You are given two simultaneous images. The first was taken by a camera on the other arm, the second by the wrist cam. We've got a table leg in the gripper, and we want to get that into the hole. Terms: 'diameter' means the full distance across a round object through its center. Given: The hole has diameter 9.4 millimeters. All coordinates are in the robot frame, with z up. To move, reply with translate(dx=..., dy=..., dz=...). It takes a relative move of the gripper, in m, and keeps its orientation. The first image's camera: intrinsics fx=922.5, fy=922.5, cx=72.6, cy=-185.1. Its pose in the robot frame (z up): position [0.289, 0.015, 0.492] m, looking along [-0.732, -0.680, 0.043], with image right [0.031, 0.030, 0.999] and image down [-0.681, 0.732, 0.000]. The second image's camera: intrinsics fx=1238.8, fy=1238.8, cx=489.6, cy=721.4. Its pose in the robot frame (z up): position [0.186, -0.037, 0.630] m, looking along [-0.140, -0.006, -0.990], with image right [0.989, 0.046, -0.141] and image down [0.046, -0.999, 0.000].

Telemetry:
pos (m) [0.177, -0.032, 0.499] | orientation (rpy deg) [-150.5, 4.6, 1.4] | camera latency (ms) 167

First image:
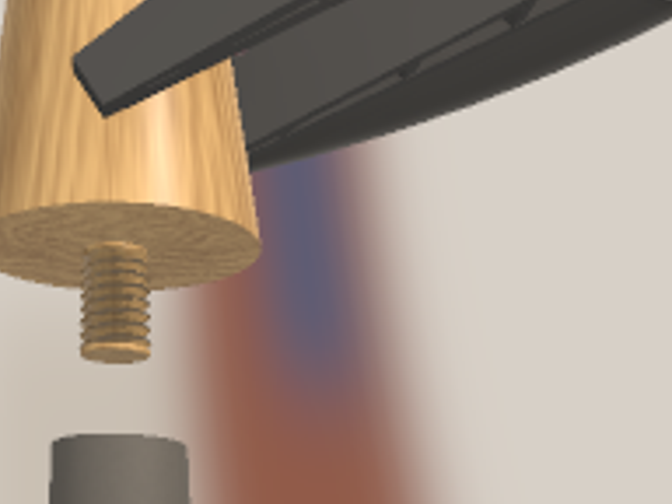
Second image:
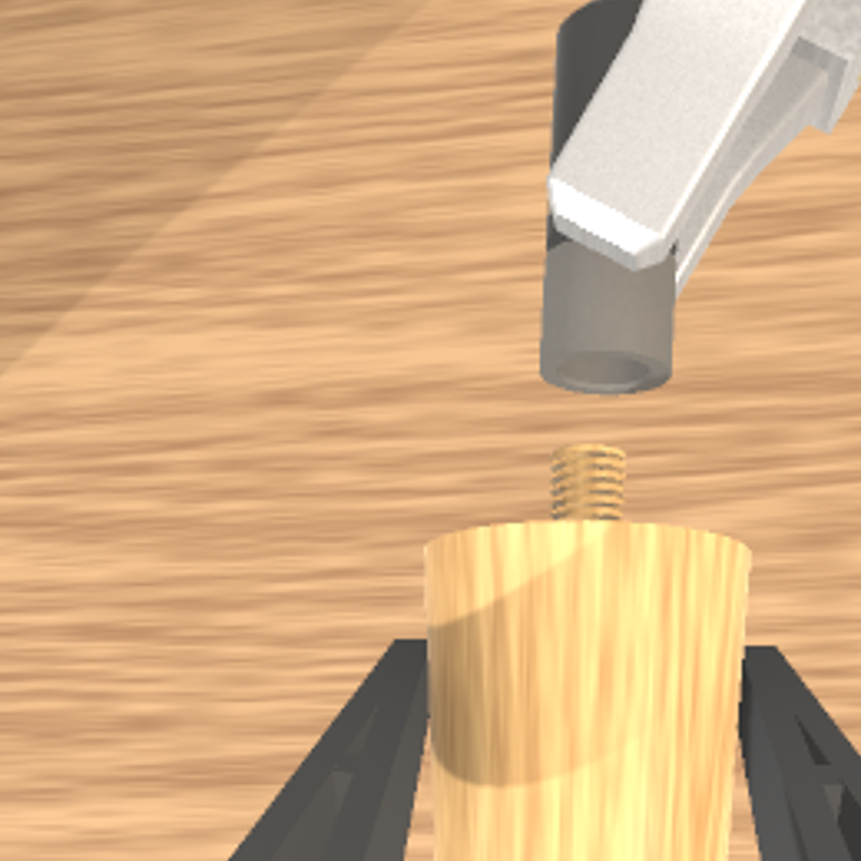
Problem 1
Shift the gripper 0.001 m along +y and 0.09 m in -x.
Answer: translate(dx=-0.090, dy=0.001, dz=0.000)
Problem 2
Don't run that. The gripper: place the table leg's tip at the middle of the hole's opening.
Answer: translate(dx=0.001, dy=0.008, dz=0.000)
